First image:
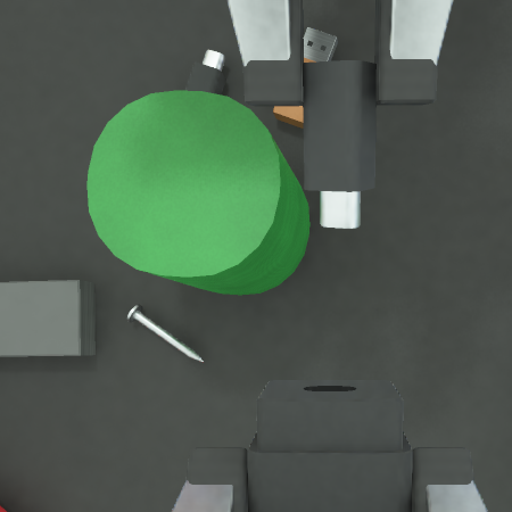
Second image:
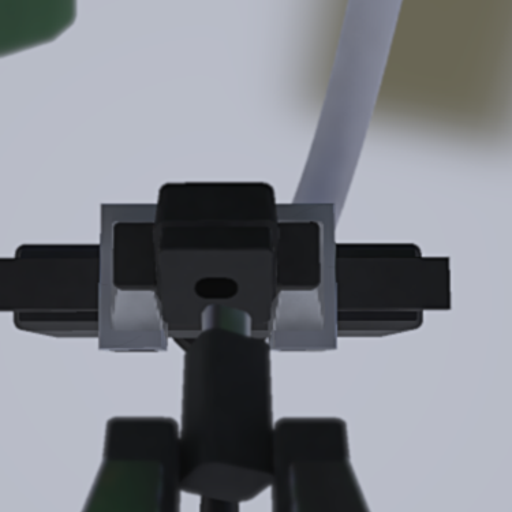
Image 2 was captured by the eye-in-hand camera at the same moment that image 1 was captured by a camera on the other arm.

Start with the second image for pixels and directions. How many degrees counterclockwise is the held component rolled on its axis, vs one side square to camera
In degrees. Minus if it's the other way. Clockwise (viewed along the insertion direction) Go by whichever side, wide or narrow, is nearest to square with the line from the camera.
-26
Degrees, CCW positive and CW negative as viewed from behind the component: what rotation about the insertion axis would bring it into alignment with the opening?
26°
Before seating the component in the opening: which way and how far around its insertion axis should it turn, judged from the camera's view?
counterclockwise 26°
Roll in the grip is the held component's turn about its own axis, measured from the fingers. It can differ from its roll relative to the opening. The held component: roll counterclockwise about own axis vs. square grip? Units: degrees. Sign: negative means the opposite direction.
-26
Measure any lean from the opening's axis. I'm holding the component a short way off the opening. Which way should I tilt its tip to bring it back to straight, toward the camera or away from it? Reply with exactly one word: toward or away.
away
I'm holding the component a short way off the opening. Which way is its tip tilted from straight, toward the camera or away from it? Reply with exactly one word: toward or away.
toward
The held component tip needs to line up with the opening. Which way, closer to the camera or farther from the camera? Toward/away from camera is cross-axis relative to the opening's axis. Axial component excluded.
Farther
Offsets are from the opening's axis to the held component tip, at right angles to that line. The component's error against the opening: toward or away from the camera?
Toward
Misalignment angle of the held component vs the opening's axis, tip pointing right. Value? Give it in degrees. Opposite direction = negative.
0
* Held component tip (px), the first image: (340, 226)
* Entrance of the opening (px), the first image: (329, 388)
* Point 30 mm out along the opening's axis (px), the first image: (329, 207)
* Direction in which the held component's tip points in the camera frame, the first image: [0.01, 0.94, 0.33]
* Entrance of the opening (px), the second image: (216, 288)
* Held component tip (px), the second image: (226, 315)
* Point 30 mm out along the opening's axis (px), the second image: (215, 394)
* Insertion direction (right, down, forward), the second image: [0.00, -0.62, 0.79]
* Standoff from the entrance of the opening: 29 mm
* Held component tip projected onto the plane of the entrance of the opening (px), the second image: (226, 219)
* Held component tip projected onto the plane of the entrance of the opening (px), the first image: (339, 374)
